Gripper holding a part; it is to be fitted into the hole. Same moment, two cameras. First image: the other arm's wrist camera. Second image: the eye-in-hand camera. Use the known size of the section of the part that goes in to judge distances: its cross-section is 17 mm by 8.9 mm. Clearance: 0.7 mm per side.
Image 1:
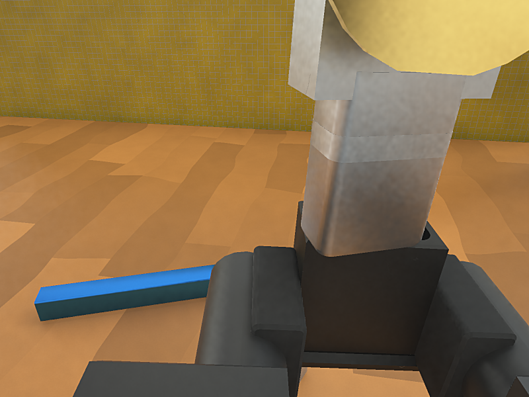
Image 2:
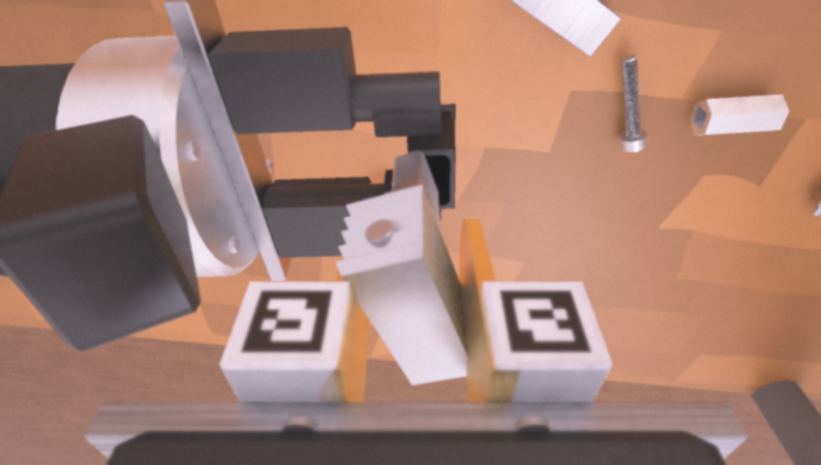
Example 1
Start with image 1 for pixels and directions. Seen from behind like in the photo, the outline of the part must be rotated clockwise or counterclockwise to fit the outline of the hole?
clockwise

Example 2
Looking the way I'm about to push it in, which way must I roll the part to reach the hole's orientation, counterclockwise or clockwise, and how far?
Clockwise, 16°.

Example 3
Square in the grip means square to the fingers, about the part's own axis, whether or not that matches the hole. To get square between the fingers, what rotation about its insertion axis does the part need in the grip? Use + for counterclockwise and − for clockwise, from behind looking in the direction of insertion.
-18°

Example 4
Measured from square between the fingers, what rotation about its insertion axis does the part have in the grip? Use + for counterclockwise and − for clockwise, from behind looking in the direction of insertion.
18°

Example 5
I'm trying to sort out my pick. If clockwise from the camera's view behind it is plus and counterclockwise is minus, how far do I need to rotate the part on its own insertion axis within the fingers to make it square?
18°

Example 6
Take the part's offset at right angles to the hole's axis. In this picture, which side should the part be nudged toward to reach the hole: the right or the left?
It should be nudged toward the right.

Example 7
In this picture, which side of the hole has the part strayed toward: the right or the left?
It has strayed toward the left.

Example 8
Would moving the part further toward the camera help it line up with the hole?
No

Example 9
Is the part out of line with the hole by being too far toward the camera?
Yes
